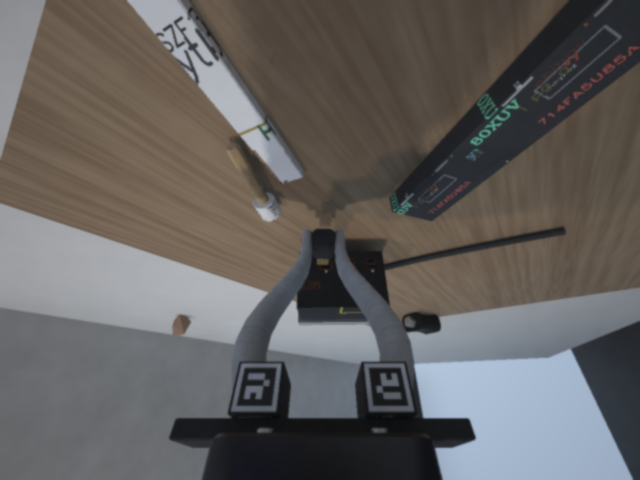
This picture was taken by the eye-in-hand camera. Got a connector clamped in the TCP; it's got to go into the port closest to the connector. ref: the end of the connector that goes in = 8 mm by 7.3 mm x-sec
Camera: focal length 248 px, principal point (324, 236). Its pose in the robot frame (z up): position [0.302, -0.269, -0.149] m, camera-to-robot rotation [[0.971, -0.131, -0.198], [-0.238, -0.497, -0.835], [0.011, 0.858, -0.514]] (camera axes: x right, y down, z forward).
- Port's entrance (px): (326, 263)
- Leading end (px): (322, 259)
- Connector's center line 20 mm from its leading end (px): (323, 247)
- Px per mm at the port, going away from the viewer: 1.1
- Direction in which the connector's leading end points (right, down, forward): [-0.03, 0.48, 0.88]
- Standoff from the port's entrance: 1.86 cm
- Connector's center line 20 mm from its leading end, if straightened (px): (322, 246)
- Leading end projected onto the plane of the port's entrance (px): (322, 269)

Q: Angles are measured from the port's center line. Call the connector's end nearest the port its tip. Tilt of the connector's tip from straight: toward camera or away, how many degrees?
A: Away, 2°

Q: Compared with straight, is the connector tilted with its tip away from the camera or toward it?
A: It's tilted with its tip away from the camera.

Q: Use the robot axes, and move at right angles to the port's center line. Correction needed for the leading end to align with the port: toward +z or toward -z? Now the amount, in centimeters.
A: -z, 0.54 cm

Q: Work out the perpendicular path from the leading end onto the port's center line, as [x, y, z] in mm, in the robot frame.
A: [2.7, -0.7, -5.4]

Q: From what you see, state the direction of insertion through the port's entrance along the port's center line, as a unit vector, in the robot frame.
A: [-0.24, -0.97, 0.00]

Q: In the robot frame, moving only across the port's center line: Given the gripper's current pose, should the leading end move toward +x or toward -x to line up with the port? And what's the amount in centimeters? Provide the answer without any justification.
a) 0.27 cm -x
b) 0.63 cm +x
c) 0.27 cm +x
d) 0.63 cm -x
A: c

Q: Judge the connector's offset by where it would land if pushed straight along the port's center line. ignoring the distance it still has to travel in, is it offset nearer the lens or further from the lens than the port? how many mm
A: nearer the lens, 5.4 mm

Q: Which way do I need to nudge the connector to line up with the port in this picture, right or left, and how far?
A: Right, 2.7 mm

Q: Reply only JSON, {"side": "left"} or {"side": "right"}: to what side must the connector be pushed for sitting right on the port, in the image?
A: {"side": "right"}
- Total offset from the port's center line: 0.60 cm
